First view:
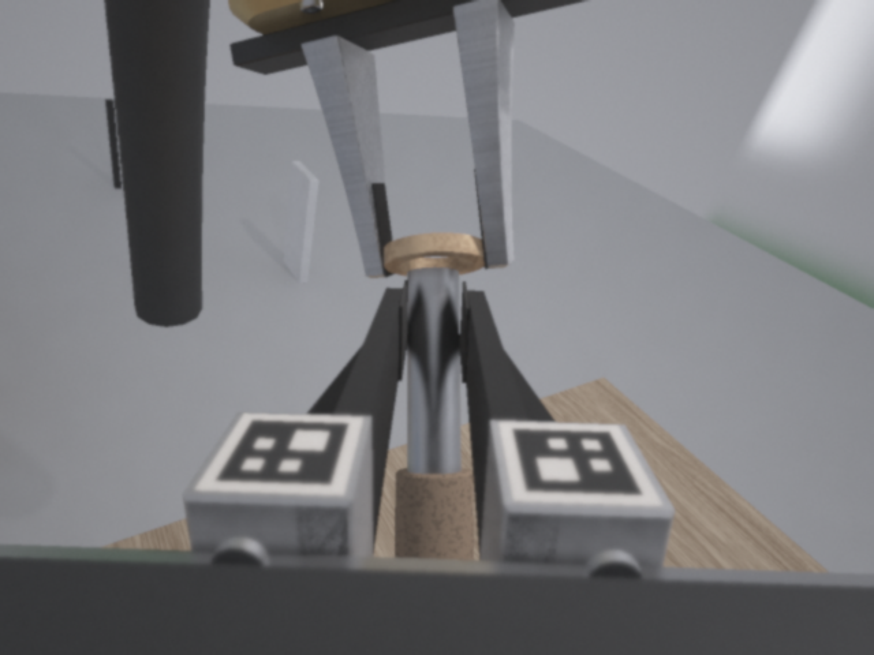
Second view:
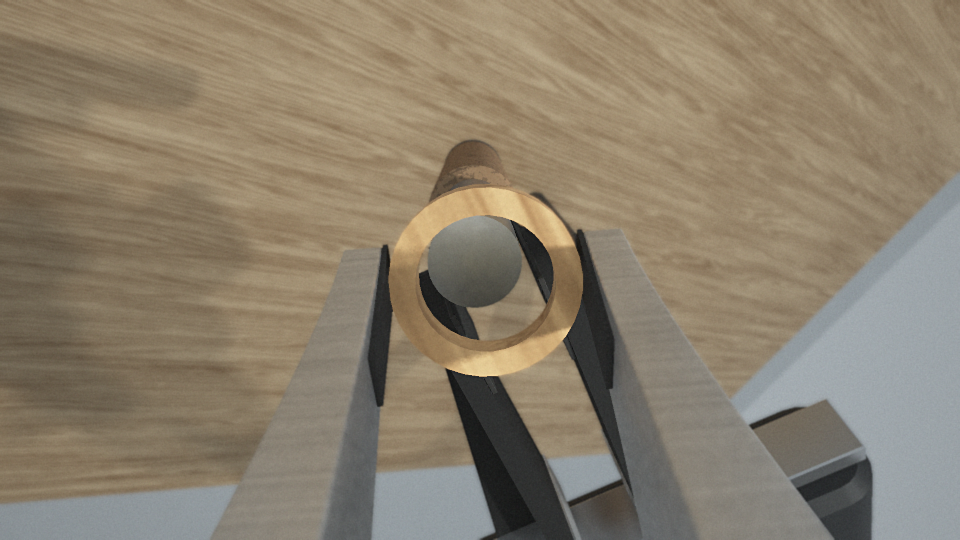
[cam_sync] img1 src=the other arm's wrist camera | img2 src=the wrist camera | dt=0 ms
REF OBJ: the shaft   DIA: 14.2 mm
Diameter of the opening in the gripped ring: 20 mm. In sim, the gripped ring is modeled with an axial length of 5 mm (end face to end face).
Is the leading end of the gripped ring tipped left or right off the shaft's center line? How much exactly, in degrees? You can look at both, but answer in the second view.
right, 2°
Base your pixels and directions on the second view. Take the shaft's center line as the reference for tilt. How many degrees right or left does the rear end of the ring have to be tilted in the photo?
2° right.
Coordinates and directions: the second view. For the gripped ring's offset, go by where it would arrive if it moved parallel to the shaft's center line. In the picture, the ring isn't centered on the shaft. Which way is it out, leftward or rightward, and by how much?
Rightward, 1.7 mm
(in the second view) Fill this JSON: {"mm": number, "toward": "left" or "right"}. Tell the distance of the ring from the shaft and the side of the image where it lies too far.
{"mm": 1.7, "toward": "right"}
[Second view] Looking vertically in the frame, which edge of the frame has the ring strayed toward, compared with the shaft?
The bottom edge
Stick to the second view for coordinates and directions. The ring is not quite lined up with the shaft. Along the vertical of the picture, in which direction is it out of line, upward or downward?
Downward
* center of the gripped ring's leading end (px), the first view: (436, 266)
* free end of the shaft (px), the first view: (433, 273)
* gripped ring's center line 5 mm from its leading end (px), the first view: (435, 248)
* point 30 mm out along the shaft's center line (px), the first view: (432, 169)
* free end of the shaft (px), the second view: (474, 262)
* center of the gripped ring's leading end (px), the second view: (486, 276)
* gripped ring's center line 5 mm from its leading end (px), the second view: (485, 284)
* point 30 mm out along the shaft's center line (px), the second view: (475, 319)
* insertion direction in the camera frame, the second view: [-0.01, -0.22, 0.98]
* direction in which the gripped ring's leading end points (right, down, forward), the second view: [0.03, -0.23, 0.97]
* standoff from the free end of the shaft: 1.3 mm
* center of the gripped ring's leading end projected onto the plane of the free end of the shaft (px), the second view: (485, 274)
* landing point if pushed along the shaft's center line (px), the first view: (436, 271)
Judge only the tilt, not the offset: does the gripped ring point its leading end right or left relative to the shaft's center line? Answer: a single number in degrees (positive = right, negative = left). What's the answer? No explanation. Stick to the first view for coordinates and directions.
2
